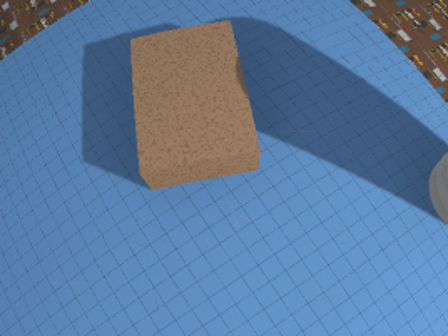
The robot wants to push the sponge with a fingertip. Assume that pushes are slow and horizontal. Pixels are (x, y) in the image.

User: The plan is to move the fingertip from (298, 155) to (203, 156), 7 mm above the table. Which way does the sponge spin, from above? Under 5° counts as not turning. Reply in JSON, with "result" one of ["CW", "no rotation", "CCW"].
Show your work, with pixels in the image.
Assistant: In the image, it goes mostly left.
The center of mass is at (191, 98). Projected to the push's height, it's at (192, 105).
The push's line passes below the center of mass.
Pushing left, below the center of mass, turns it clockwise.
Answer: {"result": "CW"}
